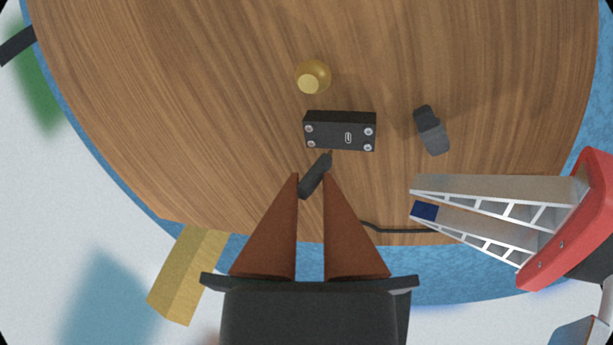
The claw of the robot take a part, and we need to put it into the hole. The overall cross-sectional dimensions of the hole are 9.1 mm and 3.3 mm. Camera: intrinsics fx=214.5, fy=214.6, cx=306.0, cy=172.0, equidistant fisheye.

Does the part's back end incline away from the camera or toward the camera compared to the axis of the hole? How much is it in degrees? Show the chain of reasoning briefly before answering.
Tip at (331, 154)
30 mm back along its center line: (309, 182)
If it were straight, that would be at (321, 187)
The difference has a component of 0.6 px toward the camera
At about 1.09 px/mm, that's 0.6 / 1.09 = 0.6 mm
Its back end leans asin(0.6 / 30) = 1° that way, so its tip points away from the camera
Final answer: 1° toward
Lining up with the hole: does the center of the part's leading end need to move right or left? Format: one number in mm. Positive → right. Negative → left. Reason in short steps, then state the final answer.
Tip at (331, 154), hole at (348, 137)
Gap along the axis ≈ 26.1 mm
Pushed straight in, it lands at (337, 132)
Its miss has a component of 12.1 px left
Scale that way ≈ 1.3 px/mm
Offset = 12.1 / 1.3 = 9.3 mm
Final answer: +9.3
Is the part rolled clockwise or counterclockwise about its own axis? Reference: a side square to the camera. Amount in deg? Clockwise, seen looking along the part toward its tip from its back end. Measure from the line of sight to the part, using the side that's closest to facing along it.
23° counterclockwise
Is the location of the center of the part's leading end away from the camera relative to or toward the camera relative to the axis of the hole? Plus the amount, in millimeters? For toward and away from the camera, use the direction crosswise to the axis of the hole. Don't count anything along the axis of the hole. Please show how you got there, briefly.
Tip at (331, 154), hole at (348, 137)
Gap along the axis ≈ 26.1 mm
Pushed straight in, it lands at (337, 132)
Its miss has a component of 3.0 px toward the camera
Scale that way ≈ 1.05 px/mm
Offset = 3.0 / 1.05 = 2.9 mm
Final answer: 2.9 mm toward
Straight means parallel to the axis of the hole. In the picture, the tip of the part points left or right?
right
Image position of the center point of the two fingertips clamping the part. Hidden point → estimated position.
(310, 176)
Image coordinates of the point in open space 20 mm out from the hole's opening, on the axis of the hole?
(344, 154)
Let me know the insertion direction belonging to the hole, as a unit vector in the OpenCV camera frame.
[0.26, -0.70, 0.66]
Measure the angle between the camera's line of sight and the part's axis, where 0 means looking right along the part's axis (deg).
44
